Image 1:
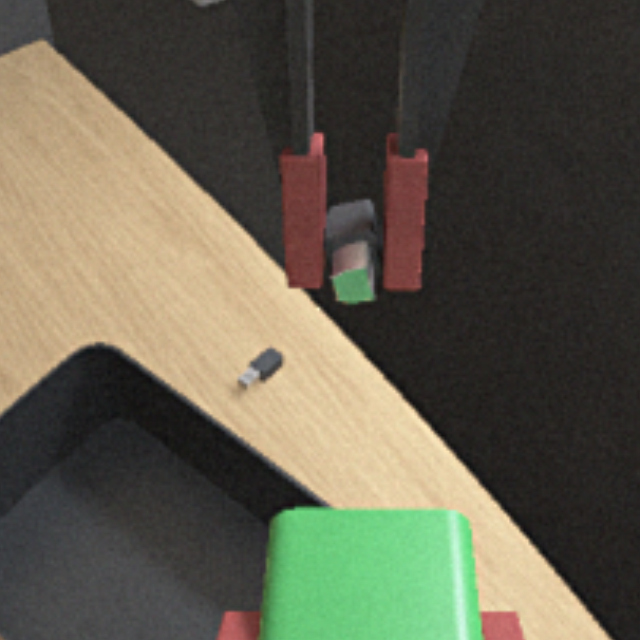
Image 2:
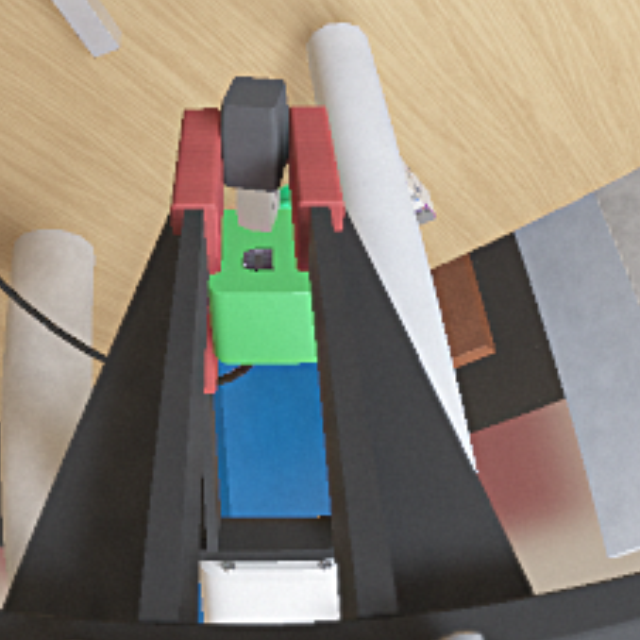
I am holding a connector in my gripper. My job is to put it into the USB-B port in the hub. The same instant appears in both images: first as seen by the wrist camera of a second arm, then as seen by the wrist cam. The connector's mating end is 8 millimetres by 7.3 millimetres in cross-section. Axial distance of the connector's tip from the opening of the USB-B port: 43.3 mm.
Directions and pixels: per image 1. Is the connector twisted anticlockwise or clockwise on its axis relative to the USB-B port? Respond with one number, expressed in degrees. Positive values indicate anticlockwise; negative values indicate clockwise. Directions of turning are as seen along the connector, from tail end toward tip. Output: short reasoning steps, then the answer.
Across its tip, its midline runs from (334, 290) to (370, 283)
Matched to the USB-B port, that would run from (334, 286) to (370, 286)
So it's rolled about 12° clockwise
Answer: -12

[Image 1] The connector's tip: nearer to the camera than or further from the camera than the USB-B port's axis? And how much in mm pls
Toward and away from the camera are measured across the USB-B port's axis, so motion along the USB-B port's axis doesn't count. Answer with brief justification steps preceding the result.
Image 1: tip at (352, 286), USB-B port at (347, 557)
Image 2: tip at (257, 219), USB-B port at (258, 259)
Let g be the gap along the axis, d the offset away from image 1's camera, and s the offset to the right in image 1
s ≈ -0.5 mm
In image 1 it looks 54.7 mm out along the axis: 0.75 g - 0.66 d = 54.7
In image 2 it looks 8.5 mm out along the axis: 0.73 g + 0.68 d + 0.01 s = 8.5
Solving: g = 43.2 mm, d = -33.8 mm
Answer: 33.8 mm nearer

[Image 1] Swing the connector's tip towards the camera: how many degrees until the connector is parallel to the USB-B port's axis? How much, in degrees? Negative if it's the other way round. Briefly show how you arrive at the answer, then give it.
Tip at (352, 286)
30 mm back along its center line: (354, 224)
If it were straight, that would be at (354, 224)
The difference has a component of 0.5 px further from the camera
At about 3.77 px/mm, that's 0.5 / 3.77 = 0.1 mm
Its tail end leans asin(0.1 / 30) = 0° that way
Answer: 0
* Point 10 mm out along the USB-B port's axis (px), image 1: (348, 519)
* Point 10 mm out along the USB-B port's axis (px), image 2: (257, 233)
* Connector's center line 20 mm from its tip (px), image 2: (255, 139)
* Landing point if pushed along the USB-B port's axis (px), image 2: (261, 351)
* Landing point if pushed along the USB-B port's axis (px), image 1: (348, 420)

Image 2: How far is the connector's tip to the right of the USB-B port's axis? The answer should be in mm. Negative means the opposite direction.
0.1

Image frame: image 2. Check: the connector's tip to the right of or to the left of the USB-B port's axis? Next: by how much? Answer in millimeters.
0.1 mm right

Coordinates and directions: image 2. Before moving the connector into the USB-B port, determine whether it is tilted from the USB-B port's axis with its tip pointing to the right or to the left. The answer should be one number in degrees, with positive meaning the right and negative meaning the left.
0
